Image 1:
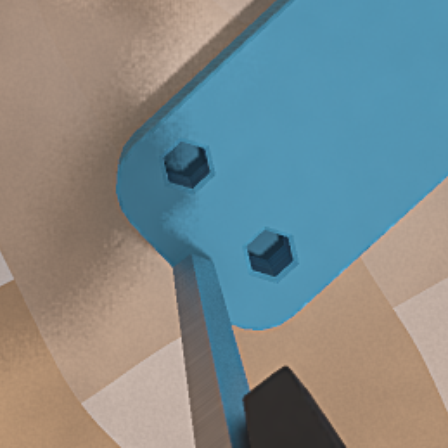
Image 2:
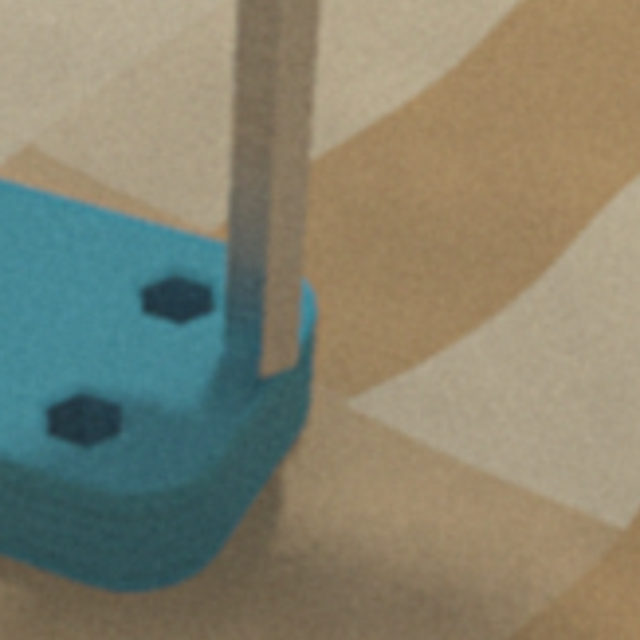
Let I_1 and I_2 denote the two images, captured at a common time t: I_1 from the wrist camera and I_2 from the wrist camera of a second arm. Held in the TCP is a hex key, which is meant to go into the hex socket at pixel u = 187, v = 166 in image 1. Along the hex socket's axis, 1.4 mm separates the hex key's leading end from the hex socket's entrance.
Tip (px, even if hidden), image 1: (194, 275)
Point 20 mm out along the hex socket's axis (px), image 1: (193, 188)
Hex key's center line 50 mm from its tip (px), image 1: (218, 392)
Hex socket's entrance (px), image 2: (84, 414)
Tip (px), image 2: (259, 355)
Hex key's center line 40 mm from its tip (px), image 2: (274, 74)
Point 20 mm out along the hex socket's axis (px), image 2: (84, 280)
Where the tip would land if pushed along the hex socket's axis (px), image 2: (258, 364)
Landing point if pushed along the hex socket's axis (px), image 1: (194, 273)
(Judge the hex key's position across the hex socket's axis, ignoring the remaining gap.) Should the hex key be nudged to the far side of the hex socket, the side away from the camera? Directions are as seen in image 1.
No
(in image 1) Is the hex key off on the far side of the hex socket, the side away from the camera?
Yes
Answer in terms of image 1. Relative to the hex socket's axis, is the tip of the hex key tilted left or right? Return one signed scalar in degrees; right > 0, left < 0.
0
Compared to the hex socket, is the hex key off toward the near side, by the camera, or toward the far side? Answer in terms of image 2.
Toward the far side, 10 mm.
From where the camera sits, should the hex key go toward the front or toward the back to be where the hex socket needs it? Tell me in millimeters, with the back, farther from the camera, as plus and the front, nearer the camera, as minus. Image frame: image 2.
-10 mm
